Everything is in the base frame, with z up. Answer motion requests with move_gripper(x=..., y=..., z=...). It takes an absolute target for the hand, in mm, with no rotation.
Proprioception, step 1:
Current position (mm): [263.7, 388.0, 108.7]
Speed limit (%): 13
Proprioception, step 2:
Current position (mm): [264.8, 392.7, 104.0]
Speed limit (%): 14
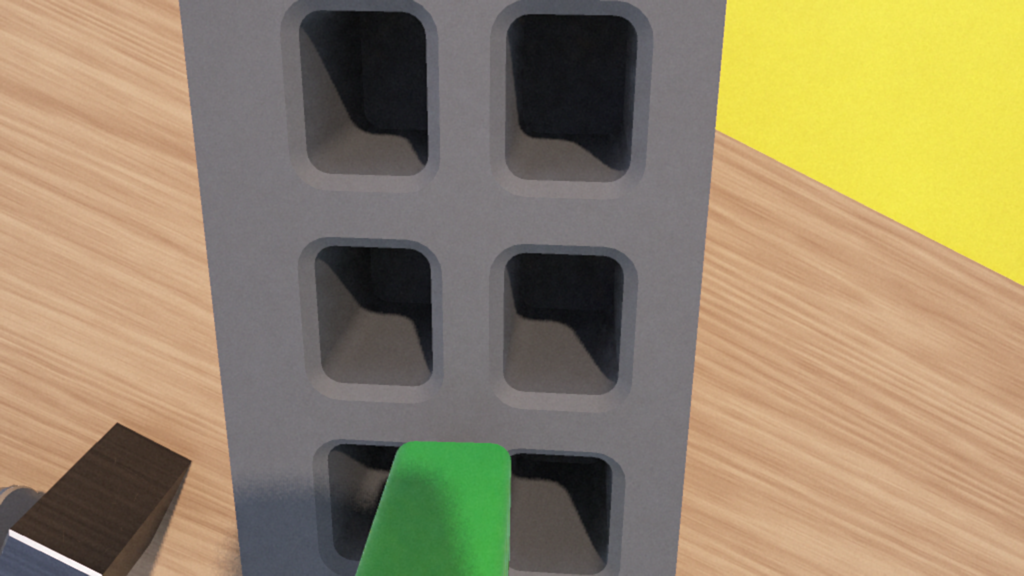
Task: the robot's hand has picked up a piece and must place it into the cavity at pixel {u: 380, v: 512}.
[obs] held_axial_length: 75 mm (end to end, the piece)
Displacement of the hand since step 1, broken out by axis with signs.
[1.1, 4.7, -4.7]

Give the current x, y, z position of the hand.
[264.8, 392.7, 104.0]

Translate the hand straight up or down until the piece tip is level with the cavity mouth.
move_gripper(x=264.8, y=392.7, z=94.3)
